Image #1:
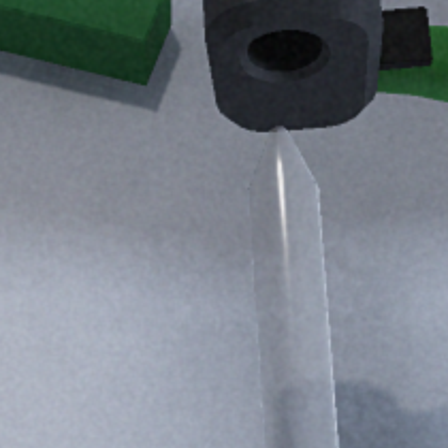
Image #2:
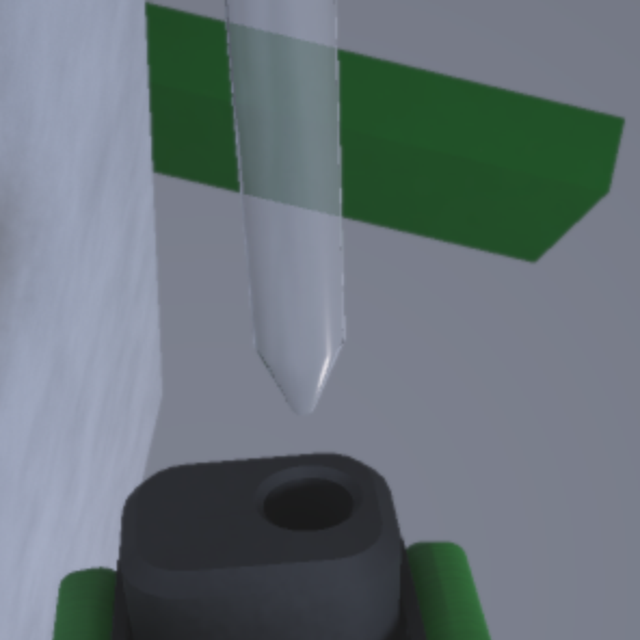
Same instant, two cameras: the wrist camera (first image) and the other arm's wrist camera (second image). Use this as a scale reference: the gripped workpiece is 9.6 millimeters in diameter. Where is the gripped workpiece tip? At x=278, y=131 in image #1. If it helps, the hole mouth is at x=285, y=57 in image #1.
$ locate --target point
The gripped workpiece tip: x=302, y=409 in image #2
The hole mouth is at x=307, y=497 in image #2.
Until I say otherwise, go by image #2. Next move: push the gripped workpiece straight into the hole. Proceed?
Not yet. Move the gripped workpiece 1.7 mm toward the camera. Then push it straight in.
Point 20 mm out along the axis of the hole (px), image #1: x=296, y=192
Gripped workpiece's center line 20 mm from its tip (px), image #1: x=288, y=270
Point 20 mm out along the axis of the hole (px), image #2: x=301, y=342
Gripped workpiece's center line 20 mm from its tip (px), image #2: x=293, y=235
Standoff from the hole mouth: 10.8 mm
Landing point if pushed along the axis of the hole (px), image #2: x=306, y=488
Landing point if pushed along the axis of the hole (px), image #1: x=272, y=58
